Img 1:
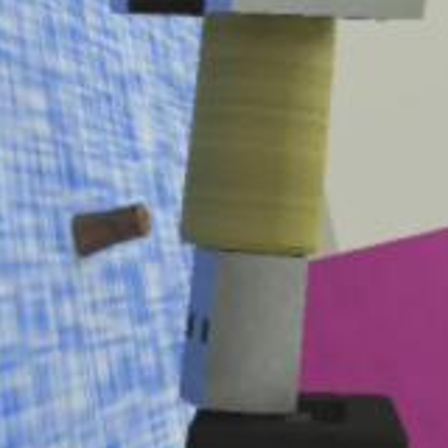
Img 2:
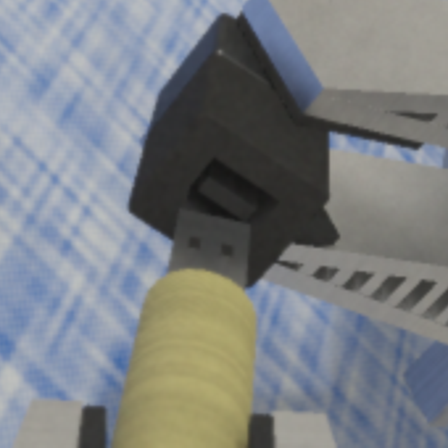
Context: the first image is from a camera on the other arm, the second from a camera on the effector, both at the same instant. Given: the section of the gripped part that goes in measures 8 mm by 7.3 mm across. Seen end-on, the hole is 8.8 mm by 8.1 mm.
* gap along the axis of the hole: 0.4 mm
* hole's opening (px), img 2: (226, 204)
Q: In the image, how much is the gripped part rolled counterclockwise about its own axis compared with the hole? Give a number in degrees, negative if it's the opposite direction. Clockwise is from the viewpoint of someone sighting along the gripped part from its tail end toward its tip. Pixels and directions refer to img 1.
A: +25
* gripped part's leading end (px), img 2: (209, 243)
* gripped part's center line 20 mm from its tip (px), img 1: (257, 149)
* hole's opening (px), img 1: (297, 409)
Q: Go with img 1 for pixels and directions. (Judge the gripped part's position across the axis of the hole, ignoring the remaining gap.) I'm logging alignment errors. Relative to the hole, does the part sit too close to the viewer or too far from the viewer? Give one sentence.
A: It sits too close to the viewer.
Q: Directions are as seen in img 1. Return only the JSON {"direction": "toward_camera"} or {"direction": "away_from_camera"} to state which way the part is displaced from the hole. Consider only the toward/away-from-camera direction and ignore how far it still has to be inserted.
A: {"direction": "toward_camera"}
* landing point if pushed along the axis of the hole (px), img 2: (210, 241)
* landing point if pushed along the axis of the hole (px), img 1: (232, 411)
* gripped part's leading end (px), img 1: (232, 406)
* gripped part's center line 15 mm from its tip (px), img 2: (196, 337)
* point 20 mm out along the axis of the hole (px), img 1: (304, 155)
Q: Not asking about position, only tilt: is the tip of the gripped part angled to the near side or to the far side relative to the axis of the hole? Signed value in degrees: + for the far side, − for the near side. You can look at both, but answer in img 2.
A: +4
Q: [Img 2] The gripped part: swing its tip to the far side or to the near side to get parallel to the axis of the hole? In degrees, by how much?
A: 4° to the near side
